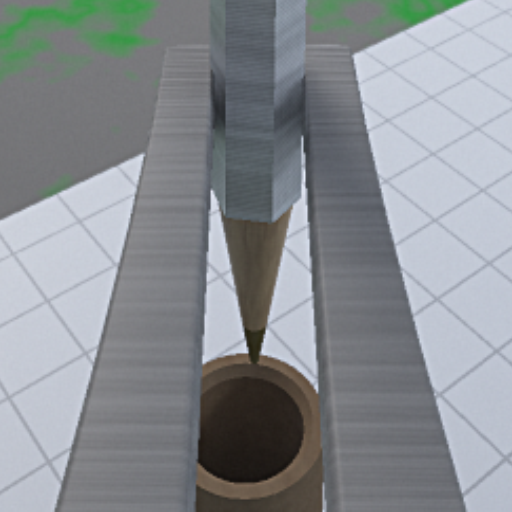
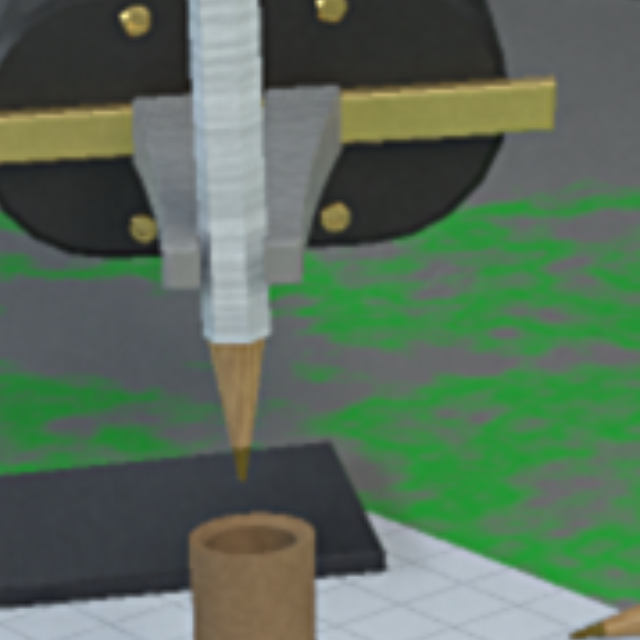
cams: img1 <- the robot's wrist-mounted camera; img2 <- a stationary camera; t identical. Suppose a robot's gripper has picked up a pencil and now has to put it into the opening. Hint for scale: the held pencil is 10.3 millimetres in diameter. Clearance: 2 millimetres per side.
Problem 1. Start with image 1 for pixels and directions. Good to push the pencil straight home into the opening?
Yes. It's lined up and straight, so slide it straight in.
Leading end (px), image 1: [254, 360]
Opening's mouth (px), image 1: [245, 420]
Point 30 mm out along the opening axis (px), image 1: [246, 220]
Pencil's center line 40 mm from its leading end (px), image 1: [256, 71]
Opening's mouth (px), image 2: [251, 535]
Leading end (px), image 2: [242, 480]
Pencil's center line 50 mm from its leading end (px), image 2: [230, 173]
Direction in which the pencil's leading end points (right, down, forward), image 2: [0.12, 0.89, 0.43]
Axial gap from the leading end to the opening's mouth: 9.5 mm
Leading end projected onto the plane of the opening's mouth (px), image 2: [244, 536]
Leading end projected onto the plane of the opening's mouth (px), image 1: [253, 420]
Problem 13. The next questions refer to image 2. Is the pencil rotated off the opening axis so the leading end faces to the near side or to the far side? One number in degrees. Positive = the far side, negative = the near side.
0
